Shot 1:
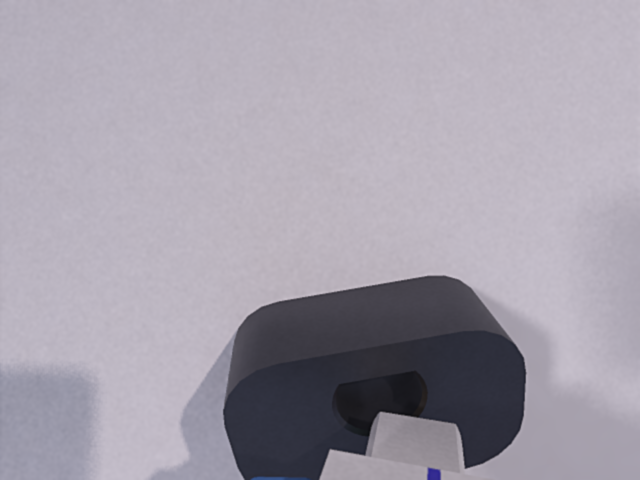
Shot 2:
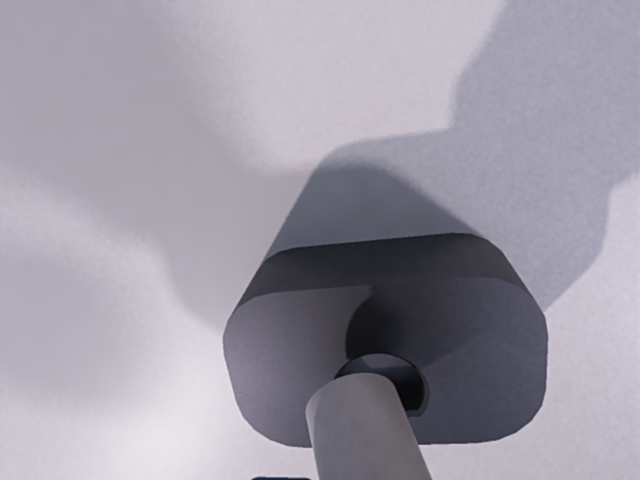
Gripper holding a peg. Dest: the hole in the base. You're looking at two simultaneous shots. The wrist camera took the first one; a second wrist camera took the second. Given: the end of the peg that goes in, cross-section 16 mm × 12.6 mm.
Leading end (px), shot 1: x=415, y=441
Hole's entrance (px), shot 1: x=380, y=400
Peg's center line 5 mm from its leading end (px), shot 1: x=414, y=458
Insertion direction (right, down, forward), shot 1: [-0.09, -0.40, 0.91]
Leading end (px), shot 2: x=351, y=403
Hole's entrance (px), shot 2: x=379, y=394
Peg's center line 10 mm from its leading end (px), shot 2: x=368, y=459
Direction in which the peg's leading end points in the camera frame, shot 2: [-0.21, -0.57, 0.80]
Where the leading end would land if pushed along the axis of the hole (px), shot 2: x=353, y=377
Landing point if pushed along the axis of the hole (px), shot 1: x=405, y=412
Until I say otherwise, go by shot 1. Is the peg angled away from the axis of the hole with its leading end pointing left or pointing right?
Right
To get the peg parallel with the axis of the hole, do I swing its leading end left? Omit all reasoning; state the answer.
Yes
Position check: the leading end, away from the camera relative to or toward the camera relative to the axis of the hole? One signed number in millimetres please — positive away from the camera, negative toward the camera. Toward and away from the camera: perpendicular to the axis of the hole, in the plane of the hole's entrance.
4.6
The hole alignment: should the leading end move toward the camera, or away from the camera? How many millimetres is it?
Toward, 4.6 mm
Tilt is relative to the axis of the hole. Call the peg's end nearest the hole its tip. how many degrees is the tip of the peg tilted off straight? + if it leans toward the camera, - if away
-19°
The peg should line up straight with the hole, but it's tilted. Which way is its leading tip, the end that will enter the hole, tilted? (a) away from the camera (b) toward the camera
a
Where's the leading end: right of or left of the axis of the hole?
Right
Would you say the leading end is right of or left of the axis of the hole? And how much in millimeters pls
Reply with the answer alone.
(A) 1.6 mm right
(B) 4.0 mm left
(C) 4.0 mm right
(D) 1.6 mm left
C
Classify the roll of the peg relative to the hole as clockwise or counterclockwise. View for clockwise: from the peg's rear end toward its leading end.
Clockwise
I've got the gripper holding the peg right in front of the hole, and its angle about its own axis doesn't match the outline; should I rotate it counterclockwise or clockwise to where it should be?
Rotate it 10° counterclockwise.
